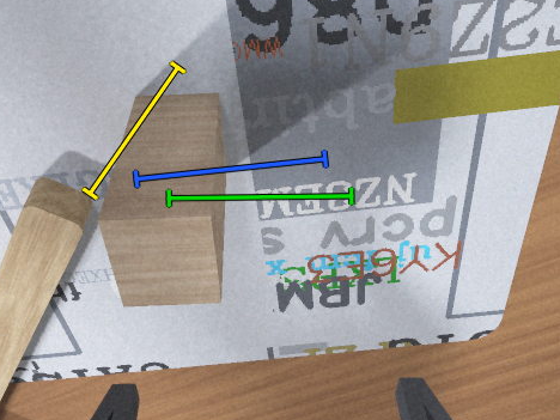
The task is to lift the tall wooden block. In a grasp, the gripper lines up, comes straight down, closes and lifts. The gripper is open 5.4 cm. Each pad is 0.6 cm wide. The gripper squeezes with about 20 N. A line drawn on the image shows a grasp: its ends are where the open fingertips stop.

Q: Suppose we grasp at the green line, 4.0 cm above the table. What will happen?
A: A finger hits the tall wooden block on the way in.
